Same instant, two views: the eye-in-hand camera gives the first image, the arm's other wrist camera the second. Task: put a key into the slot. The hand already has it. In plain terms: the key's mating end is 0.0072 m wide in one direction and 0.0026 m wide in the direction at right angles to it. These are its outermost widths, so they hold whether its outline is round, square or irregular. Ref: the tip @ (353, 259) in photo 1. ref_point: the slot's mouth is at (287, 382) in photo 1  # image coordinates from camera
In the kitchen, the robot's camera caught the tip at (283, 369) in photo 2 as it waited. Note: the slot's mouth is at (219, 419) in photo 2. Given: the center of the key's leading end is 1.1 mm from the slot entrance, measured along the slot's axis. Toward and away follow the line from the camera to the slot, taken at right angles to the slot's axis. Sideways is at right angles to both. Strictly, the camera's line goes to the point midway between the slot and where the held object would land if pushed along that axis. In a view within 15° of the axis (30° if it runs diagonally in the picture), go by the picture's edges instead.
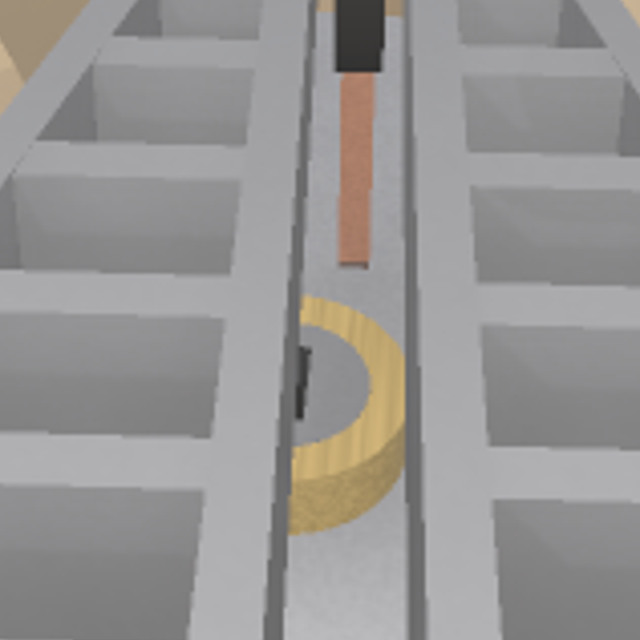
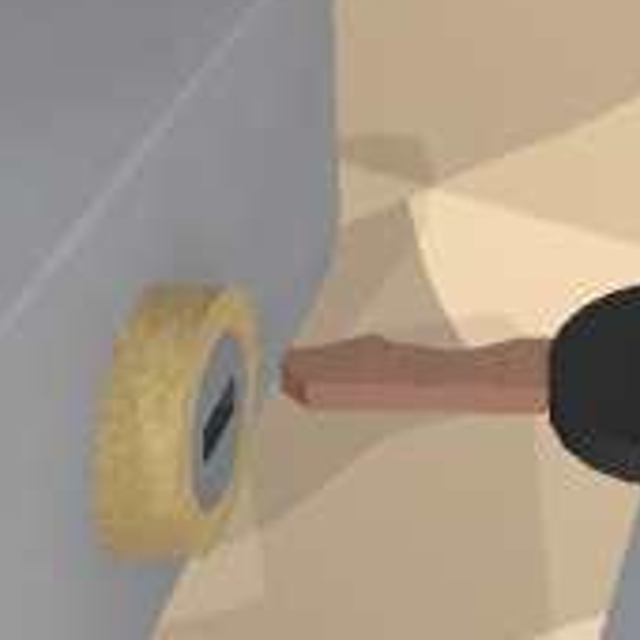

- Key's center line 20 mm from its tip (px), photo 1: (358, 69)
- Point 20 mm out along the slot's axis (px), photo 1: (291, 186)
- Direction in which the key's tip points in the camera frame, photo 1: [-0.01, 0.87, 0.50]
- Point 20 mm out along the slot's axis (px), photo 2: (476, 428)
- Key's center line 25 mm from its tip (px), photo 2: (574, 374)
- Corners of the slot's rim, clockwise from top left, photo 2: (234, 371), (235, 407), (204, 469), (201, 431)
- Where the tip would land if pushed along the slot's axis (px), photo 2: (271, 369)
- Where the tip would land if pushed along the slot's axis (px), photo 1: (353, 269)

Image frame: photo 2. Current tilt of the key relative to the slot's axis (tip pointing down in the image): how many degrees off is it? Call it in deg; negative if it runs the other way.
0.9

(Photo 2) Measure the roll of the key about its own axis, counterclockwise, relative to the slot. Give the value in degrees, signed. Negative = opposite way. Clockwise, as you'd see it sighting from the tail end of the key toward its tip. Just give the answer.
2.9

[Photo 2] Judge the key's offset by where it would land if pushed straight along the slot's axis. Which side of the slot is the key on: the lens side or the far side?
the far side

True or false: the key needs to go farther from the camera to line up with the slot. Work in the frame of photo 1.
False
